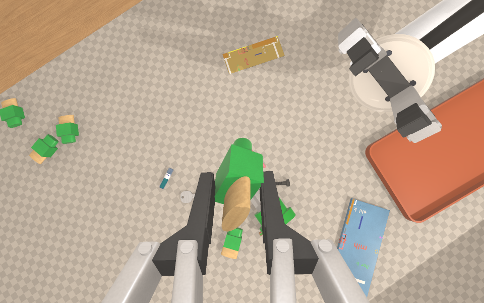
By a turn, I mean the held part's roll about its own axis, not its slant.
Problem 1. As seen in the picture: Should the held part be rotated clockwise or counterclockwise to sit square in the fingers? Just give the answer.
counterclockwise

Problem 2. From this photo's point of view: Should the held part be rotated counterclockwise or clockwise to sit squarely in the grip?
counterclockwise
